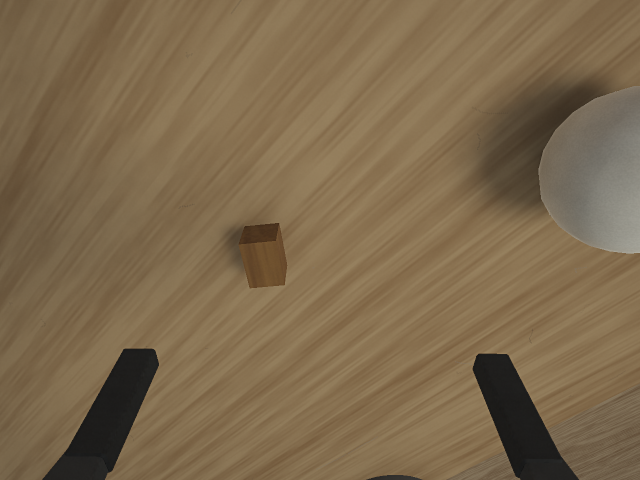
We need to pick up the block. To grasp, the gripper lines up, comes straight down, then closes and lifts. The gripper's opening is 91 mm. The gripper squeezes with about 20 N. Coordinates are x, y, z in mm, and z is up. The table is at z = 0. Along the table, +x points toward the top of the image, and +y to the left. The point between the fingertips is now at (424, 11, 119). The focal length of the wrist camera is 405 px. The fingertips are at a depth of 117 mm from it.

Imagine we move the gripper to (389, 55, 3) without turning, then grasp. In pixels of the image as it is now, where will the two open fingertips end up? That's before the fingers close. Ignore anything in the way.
(163, 246) and (321, 249)

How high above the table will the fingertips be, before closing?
3 mm

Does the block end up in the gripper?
Yes
